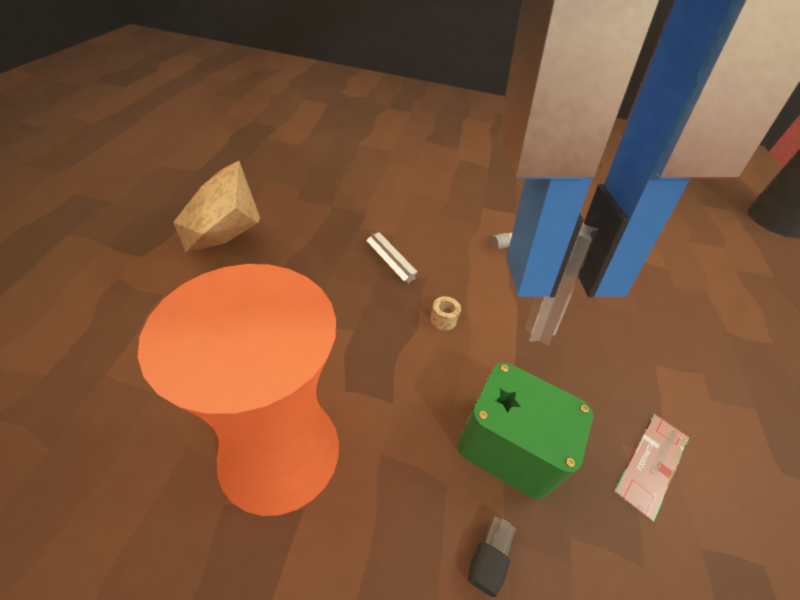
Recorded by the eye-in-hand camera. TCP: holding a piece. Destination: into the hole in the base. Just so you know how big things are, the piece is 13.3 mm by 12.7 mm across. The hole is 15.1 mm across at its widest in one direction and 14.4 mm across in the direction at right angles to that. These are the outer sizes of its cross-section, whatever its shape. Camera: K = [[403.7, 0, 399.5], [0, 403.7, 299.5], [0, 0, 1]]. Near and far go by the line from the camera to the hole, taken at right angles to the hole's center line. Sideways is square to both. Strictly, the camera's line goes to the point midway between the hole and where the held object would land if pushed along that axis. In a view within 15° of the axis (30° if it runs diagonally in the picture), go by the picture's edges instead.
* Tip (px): (539, 334)
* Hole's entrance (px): (507, 399)
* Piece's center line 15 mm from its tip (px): (548, 311)
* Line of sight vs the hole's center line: 35 degrees
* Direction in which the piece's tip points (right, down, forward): [0.00, 0.71, 0.70]
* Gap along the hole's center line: 0.0535 m
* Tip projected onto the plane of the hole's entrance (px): (504, 393)
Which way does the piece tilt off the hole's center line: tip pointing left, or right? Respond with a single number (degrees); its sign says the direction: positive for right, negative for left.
+7
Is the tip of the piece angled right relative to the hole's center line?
Yes
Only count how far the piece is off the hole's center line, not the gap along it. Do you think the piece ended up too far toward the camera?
No
